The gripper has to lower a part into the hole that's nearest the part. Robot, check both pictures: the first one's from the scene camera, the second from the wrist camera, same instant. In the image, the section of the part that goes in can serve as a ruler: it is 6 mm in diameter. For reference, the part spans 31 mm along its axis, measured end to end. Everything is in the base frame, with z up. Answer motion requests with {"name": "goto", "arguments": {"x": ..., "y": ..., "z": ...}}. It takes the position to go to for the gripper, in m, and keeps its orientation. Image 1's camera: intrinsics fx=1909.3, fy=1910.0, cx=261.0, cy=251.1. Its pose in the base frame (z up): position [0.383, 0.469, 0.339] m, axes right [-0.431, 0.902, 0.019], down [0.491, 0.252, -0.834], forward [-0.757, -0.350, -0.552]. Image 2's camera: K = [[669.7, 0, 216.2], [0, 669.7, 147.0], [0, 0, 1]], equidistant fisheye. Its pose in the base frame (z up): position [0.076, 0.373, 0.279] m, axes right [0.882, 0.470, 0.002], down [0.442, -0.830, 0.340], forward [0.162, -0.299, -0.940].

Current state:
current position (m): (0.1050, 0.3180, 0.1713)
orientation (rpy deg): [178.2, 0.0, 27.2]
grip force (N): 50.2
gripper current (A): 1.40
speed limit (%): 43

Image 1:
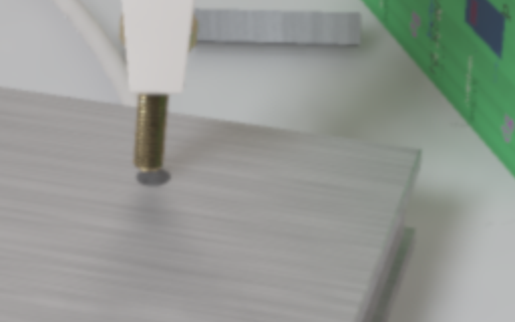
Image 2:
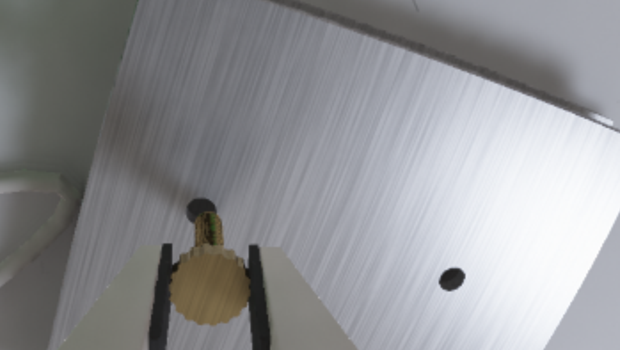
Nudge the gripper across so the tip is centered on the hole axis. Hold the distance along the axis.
{"name": "goto", "arguments": {"x": 0.1031, "y": 0.3180, "z": 0.1713}}

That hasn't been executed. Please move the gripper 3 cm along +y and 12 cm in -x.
{"name": "goto", "arguments": {"x": -0.0150, "y": 0.3480, "z": 0.1713}}
